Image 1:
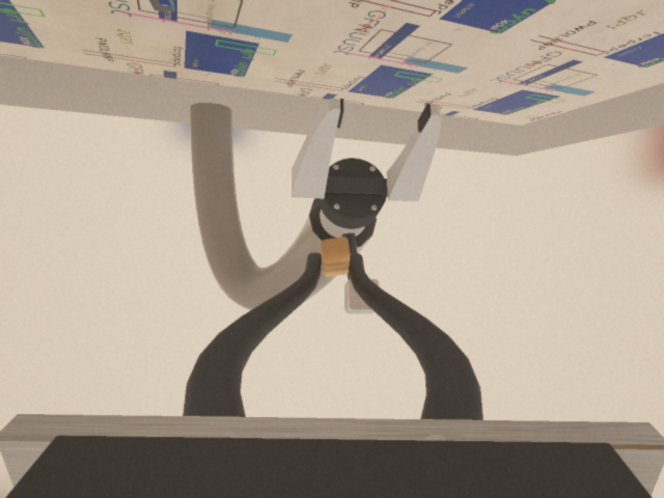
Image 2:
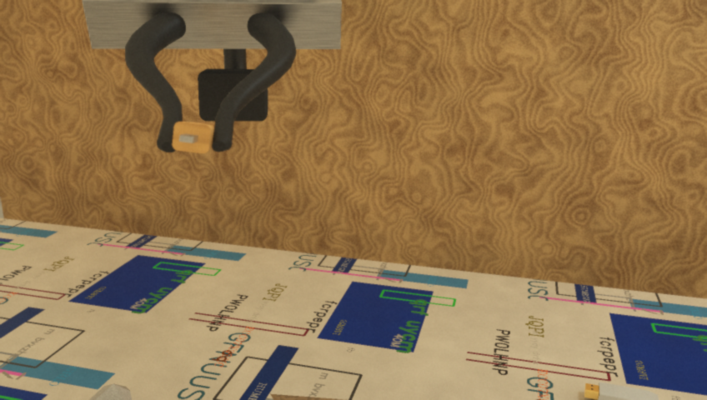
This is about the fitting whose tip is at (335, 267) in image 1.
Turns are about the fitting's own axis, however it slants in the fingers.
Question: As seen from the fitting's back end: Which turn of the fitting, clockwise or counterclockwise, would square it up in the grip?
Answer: clockwise
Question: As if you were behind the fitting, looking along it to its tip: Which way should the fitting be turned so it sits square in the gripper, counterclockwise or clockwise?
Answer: clockwise
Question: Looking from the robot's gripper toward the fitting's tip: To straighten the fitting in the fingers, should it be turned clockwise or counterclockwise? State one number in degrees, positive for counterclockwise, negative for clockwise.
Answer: -8
